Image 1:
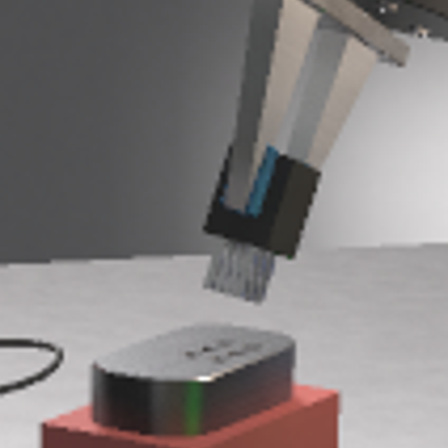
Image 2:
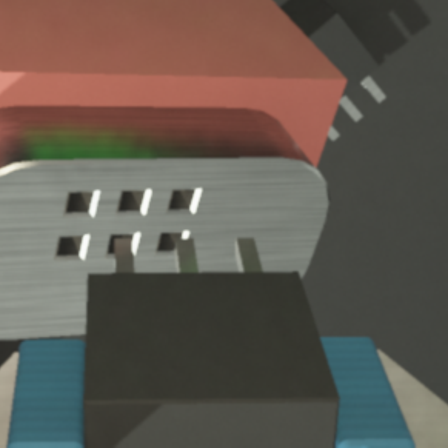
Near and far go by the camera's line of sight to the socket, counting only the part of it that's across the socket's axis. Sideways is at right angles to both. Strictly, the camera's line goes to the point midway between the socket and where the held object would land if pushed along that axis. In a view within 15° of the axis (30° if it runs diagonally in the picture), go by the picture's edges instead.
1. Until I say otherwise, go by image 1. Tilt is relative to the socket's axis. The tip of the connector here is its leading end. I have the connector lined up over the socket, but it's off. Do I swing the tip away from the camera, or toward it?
Away from the camera.
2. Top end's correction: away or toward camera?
toward
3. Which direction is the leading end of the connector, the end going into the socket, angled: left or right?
left
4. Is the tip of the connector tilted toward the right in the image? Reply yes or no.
no
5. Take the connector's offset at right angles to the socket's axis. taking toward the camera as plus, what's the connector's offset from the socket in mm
+3.9 mm
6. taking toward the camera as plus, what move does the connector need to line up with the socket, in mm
-3.9 mm
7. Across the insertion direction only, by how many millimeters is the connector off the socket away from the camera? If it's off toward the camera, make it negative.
-3.9 mm
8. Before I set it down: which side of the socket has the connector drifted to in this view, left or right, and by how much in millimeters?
Right, 2.2 millimeters
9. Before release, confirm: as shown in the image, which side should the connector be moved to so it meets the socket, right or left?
Left
